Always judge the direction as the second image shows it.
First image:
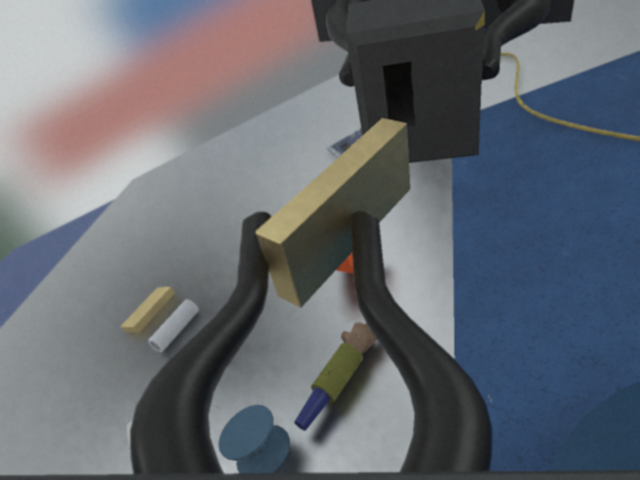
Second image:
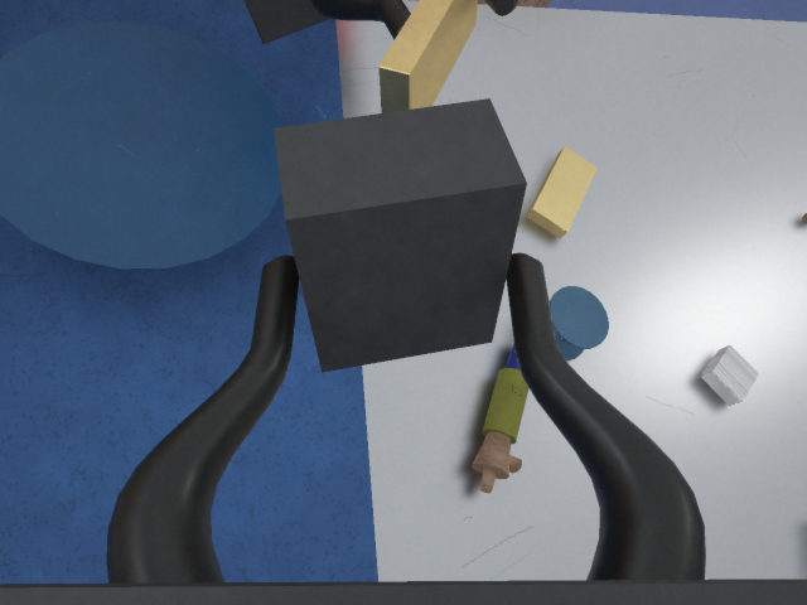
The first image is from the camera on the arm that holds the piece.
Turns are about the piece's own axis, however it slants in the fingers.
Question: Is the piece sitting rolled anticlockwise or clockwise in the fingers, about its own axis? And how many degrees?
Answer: clockwise, 13.0 deg
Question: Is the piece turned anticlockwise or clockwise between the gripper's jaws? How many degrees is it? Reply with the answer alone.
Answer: clockwise, 13.0 deg
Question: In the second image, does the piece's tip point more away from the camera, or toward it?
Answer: toward
